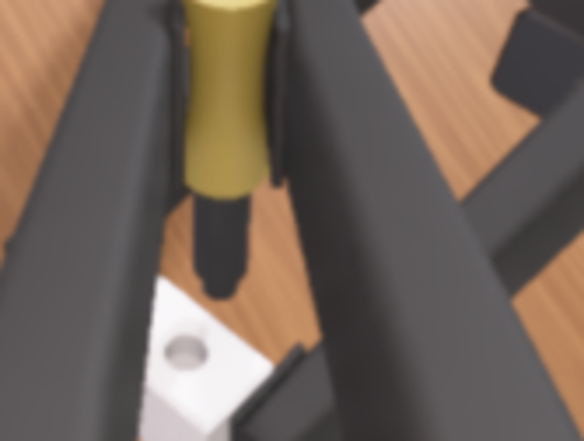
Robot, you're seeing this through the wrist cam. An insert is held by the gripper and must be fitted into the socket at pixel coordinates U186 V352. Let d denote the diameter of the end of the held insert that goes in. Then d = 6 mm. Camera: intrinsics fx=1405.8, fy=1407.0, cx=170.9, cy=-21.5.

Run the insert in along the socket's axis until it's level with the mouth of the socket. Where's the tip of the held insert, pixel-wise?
[218, 303]
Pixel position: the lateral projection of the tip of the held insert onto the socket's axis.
[187, 335]
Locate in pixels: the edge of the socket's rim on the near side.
[184, 372]
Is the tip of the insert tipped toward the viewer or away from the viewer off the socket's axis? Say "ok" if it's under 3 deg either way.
ok
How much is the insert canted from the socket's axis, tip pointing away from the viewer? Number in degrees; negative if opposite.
0
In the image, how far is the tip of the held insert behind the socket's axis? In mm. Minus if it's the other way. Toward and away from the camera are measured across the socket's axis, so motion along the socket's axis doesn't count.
9.5
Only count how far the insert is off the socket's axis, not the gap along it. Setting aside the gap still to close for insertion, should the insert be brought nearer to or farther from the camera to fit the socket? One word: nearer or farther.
nearer
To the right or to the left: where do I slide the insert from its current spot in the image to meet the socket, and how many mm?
To the left, 4.3 mm
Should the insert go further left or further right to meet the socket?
left
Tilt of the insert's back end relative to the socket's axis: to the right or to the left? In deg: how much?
left, 2 deg
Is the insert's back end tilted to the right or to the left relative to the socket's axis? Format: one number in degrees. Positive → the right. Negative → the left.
-2
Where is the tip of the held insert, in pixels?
[219, 286]
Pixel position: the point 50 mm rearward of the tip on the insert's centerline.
[227, 57]
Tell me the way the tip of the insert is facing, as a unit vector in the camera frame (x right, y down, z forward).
[0.00, 0.75, 0.66]
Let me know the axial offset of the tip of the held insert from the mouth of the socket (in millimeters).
4.5 mm
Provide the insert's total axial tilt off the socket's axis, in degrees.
2 deg
